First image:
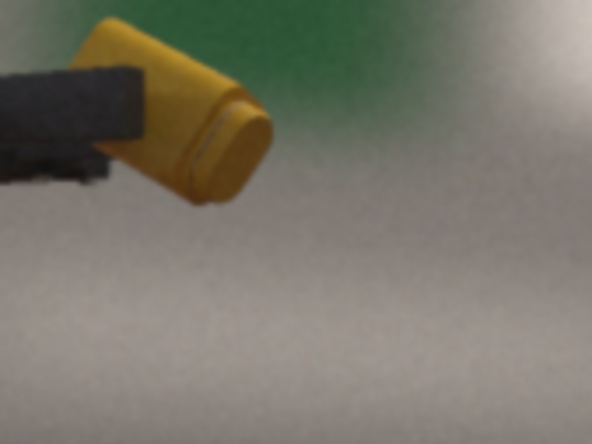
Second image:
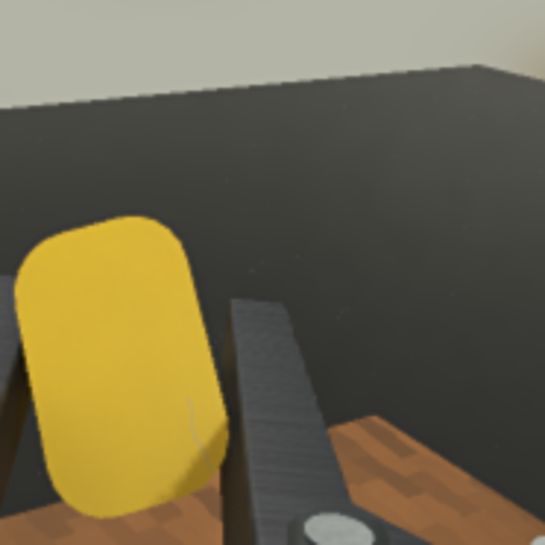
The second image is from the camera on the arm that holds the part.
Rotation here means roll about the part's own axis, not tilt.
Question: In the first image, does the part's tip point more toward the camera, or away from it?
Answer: toward
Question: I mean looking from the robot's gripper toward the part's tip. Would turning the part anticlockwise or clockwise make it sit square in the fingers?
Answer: clockwise
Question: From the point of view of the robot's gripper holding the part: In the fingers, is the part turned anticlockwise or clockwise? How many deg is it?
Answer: 20° anticlockwise
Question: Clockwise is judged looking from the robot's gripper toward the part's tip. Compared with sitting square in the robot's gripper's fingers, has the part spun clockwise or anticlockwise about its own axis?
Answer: anticlockwise
